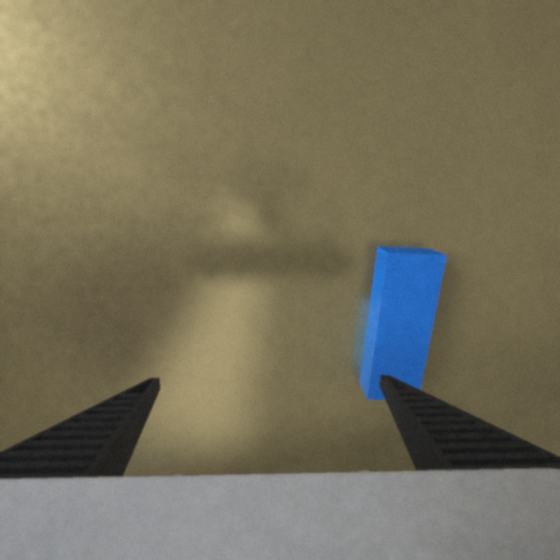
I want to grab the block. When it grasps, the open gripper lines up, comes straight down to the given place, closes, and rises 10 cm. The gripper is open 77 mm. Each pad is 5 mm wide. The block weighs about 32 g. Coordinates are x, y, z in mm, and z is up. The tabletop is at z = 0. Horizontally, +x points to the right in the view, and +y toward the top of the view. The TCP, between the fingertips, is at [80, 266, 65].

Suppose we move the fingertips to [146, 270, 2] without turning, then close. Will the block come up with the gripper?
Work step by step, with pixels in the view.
Open fingertips: [323, 303] and [467, 302]
Their height above the table: 2 mm
Way in: clear.
The fingers overlap it by 14 mm from their tips.
Width at the pads: 27 mm
Once gripped, the pads press on it head-on.
Weight: about 32 g
Center of mass: [398, 325], 10 mm horizontally from the middle of where it's gripped
The pads can hold that.
Answer: Yes
